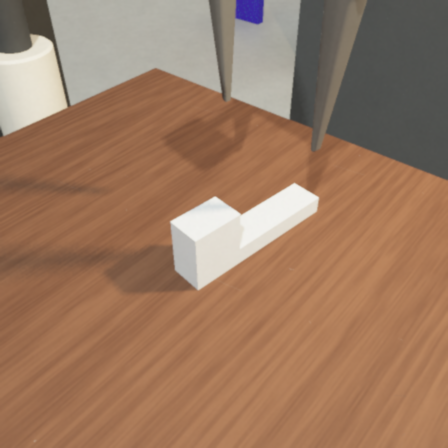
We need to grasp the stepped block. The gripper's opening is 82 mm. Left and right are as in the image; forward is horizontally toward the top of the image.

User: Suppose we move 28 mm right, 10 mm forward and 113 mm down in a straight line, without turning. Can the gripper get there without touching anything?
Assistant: No.
